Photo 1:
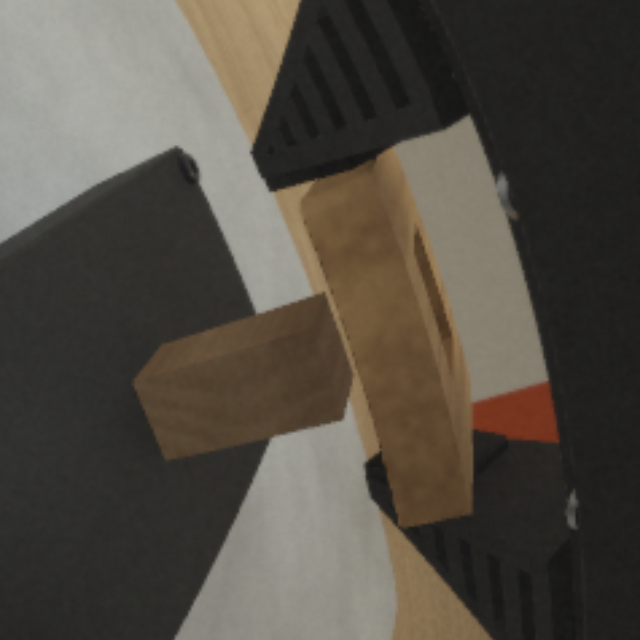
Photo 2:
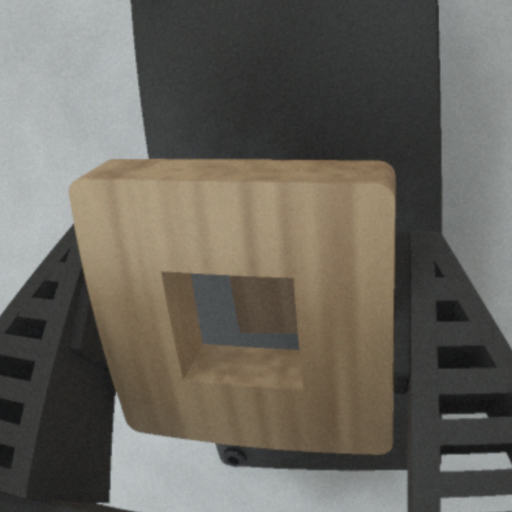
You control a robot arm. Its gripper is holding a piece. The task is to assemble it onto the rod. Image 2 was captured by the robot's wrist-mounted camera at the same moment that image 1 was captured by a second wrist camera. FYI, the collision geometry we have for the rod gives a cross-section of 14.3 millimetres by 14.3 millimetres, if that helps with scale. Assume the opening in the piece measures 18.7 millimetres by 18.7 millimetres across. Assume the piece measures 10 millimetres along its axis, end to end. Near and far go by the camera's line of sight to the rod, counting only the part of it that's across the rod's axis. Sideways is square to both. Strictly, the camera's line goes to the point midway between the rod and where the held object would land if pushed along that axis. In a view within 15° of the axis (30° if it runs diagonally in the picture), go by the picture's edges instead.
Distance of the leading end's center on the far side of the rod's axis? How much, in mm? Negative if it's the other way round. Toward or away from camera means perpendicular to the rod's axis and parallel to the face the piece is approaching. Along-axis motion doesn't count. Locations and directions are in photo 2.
-2.5
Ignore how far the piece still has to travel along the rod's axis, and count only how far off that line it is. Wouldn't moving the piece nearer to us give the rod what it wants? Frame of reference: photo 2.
No
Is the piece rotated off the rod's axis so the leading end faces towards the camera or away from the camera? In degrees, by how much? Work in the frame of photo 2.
0 degrees
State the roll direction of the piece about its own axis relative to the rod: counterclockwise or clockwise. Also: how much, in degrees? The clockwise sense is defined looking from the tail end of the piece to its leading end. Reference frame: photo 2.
Clockwise, 3 degrees
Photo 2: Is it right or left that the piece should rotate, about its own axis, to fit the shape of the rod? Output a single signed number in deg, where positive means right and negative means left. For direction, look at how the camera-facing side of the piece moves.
-3
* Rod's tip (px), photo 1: (334, 353)
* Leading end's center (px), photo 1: (374, 318)
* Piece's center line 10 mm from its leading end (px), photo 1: (434, 298)
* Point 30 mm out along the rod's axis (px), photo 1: (521, 293)
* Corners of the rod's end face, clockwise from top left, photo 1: (324, 291), (353, 375), (343, 420), (312, 327)
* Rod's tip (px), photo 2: (273, 298)
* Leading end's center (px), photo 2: (250, 298)
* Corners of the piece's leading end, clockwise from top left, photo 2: (101, 158), (395, 160), (393, 413), (149, 394)
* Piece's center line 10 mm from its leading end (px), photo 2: (233, 333)
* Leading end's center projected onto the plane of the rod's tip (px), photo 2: (259, 278)
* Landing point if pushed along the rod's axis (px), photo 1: (333, 331)
